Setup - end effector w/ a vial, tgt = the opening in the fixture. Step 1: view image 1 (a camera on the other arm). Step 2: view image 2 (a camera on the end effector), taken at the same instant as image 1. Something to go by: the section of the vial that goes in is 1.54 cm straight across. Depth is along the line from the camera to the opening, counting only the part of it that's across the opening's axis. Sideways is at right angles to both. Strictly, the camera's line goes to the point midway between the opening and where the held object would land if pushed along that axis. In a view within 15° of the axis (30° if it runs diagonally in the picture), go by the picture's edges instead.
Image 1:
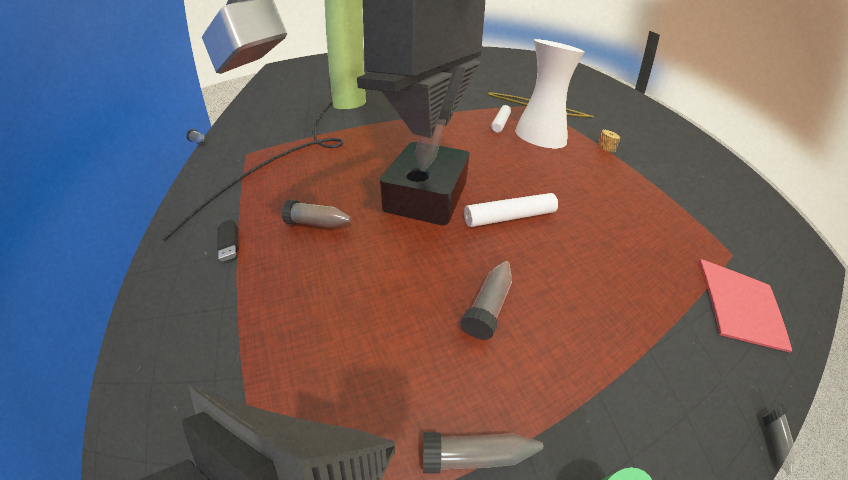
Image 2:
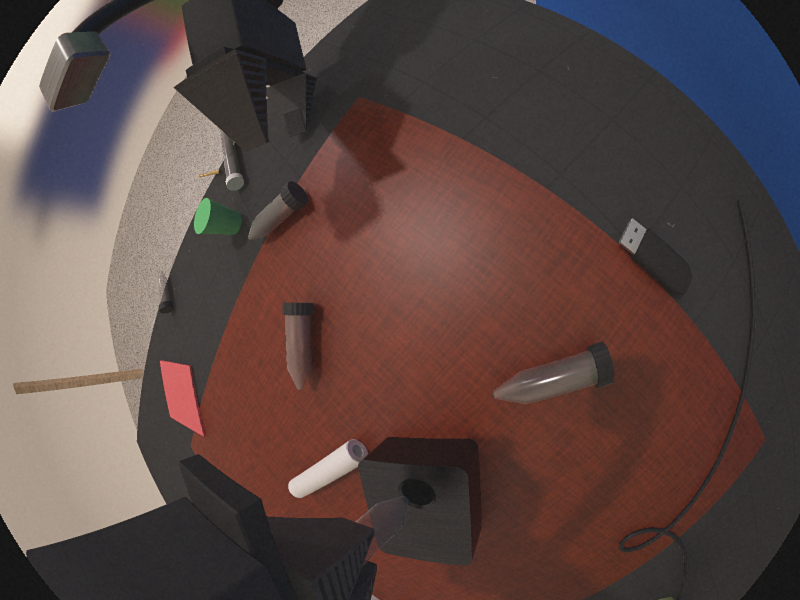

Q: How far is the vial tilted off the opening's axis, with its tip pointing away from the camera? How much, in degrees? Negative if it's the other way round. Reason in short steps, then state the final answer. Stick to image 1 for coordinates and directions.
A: Tip at [422, 170]
20 mm back along its center line: [427, 146]
If it were straight, that would be at [422, 146]
The difference has a component of 0.3 px towards the camera
At about 0.63 px/mm, that's 0.3 / 0.63 = 0.5 mm
Its rear end leans asin(0.5 / 20) = 1° that way, so its tip points away from the camera
Answer: 1
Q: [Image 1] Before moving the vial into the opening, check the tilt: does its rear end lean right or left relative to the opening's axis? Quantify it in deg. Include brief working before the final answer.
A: Tip at [422, 170]
20 mm back along its center line: [427, 146]
If it were straight, that would be at [422, 146]
The difference has a component of 5.0 px right
At about 1.43 px/mm, that's 5.0 / 1.43 = 3.5 mm
Its rear end leans asin(3.5 / 20) = 10° that way, so its tip points left
Answer: 10° right
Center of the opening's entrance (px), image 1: [417, 174]
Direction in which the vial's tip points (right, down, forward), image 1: [-0.20, 0.69, 0.69]
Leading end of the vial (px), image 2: [405, 498]
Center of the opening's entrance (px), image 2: [416, 494]
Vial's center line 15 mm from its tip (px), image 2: [386, 517]
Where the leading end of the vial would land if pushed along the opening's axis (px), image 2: [409, 492]
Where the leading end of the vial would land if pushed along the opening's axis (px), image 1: [422, 175]
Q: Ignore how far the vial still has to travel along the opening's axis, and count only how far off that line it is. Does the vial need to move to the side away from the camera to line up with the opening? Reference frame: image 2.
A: No
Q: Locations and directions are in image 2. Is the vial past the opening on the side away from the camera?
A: Yes
